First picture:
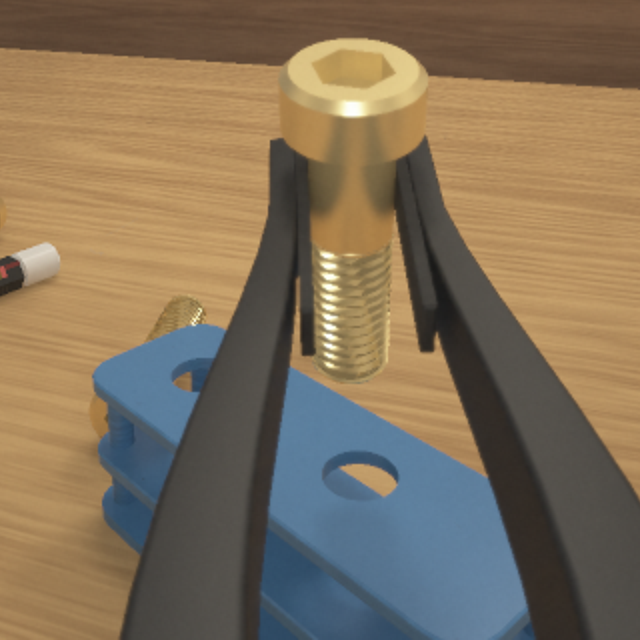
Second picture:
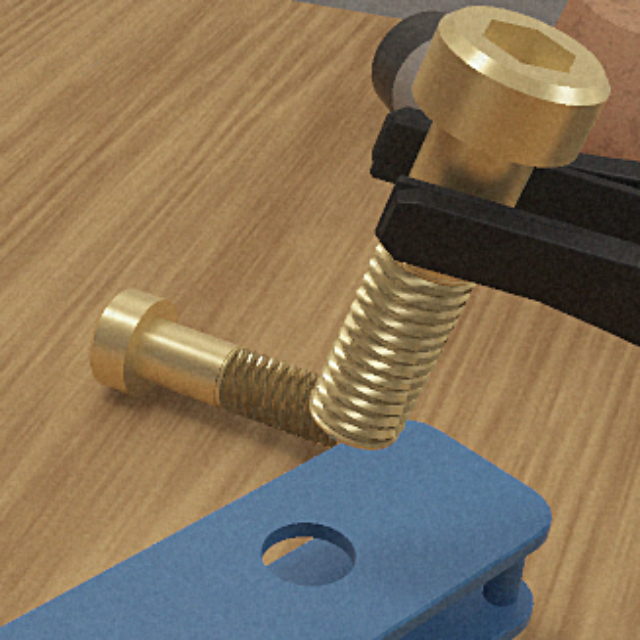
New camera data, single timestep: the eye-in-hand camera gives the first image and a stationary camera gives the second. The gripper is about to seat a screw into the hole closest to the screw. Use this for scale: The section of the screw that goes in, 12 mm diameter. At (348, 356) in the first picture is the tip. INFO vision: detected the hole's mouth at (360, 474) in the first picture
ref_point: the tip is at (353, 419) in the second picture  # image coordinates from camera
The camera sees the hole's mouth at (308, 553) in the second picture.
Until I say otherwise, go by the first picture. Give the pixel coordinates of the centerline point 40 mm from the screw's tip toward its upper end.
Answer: (352, 135)

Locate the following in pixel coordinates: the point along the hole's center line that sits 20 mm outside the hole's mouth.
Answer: (360, 364)

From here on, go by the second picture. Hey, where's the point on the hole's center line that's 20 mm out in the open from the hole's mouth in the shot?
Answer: (318, 432)

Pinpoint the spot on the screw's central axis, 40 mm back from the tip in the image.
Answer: (489, 131)

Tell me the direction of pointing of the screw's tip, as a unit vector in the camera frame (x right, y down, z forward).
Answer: [-0.29, 0.73, 0.62]

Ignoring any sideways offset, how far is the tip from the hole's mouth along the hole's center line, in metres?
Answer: 0.024 m

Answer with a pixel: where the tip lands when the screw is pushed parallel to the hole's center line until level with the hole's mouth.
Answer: (338, 566)

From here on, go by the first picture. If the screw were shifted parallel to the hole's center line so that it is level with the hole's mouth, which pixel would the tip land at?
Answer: (348, 491)

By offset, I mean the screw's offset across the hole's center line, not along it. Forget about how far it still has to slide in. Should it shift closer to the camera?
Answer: No

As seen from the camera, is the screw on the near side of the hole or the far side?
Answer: near

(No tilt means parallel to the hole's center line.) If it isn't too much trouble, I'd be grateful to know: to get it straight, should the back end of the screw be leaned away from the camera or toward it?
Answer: Away

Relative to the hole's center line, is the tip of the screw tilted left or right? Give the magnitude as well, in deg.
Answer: Left, 1°

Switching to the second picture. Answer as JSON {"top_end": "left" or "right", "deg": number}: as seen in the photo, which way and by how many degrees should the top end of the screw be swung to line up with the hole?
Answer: {"top_end": "left", "deg": 16}

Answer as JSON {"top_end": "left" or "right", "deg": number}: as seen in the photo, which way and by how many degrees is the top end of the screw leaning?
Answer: {"top_end": "right", "deg": 16}

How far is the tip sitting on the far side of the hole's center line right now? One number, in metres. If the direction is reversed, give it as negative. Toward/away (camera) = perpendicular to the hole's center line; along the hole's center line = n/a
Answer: -0.002

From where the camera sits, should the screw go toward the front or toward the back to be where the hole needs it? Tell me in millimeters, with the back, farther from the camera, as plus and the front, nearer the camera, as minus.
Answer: +2 mm
